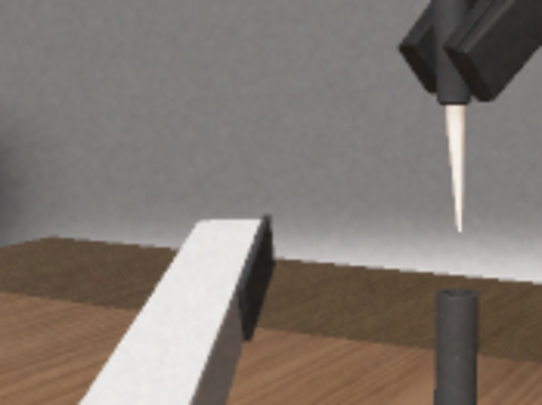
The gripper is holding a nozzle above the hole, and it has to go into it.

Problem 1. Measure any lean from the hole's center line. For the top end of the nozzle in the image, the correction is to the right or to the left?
right

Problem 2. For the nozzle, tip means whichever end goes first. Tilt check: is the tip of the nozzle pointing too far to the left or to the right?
right

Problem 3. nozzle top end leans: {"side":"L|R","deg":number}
{"side":"L","deg":3.3}
